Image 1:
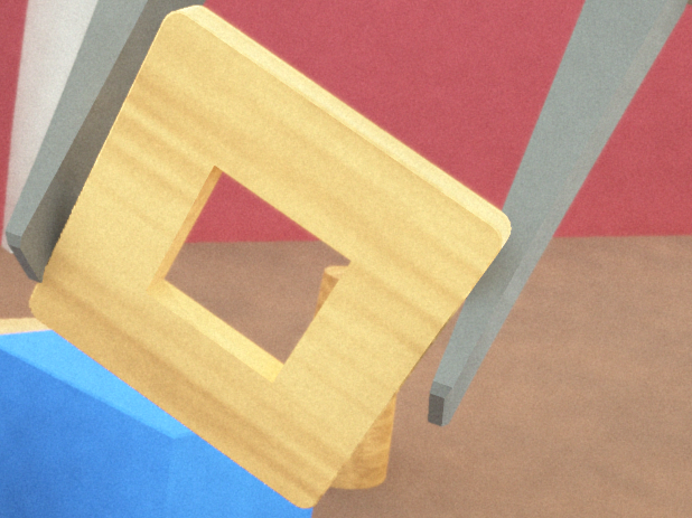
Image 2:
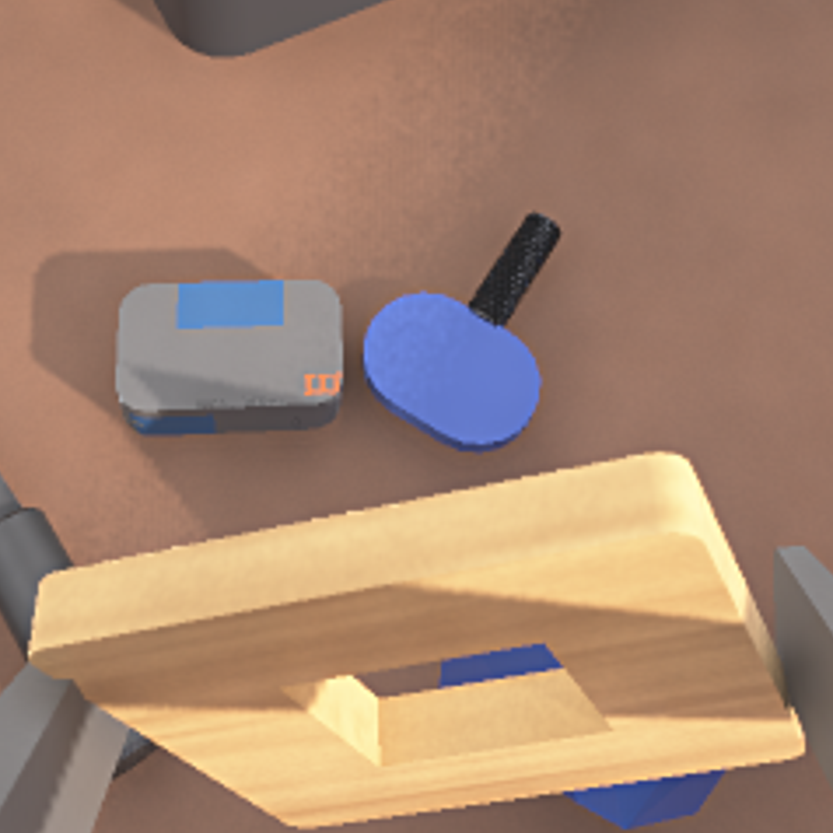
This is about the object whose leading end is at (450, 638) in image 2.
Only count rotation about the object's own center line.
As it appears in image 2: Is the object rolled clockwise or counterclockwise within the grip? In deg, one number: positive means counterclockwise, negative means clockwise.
18
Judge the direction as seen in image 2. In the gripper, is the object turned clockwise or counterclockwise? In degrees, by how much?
18 degrees counterclockwise
